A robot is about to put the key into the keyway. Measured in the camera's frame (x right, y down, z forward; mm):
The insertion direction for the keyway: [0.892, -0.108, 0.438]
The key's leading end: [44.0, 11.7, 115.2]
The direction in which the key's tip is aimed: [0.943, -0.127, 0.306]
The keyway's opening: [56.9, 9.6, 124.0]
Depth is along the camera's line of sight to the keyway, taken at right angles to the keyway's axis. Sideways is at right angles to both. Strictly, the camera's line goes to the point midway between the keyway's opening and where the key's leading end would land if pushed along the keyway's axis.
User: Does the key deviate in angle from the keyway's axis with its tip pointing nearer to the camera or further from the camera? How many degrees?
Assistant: 8.1° nearer
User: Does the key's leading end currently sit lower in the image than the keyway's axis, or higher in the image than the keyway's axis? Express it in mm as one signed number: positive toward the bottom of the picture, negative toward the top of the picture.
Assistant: +1
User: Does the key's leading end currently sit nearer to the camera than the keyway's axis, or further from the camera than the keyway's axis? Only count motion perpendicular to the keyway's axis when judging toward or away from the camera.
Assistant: Nearer
